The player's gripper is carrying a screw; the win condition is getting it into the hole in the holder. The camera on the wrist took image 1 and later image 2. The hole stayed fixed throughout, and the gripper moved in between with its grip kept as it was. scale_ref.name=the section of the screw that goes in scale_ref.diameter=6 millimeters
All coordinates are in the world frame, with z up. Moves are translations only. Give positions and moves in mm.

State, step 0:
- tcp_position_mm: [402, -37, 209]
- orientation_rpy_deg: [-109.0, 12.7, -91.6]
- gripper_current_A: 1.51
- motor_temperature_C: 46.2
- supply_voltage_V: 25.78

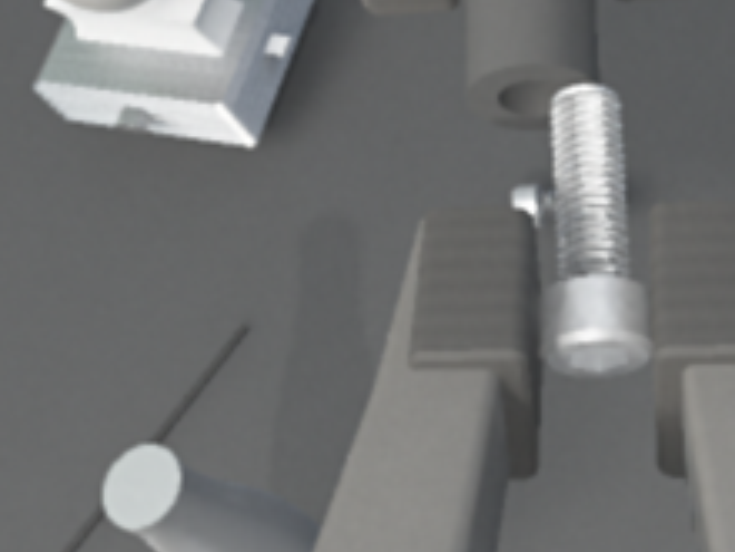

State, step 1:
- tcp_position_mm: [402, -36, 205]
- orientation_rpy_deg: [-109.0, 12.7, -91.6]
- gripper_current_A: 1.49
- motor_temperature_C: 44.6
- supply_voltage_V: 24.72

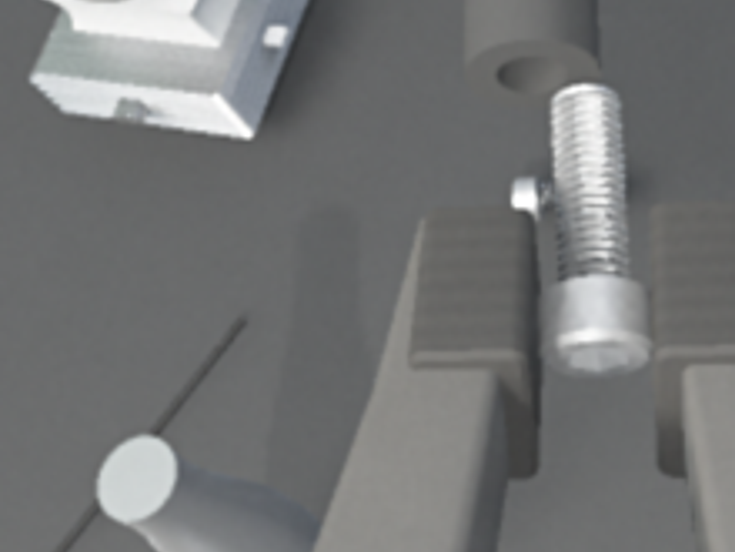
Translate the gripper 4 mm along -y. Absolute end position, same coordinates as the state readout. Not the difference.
[402, -40, 205]
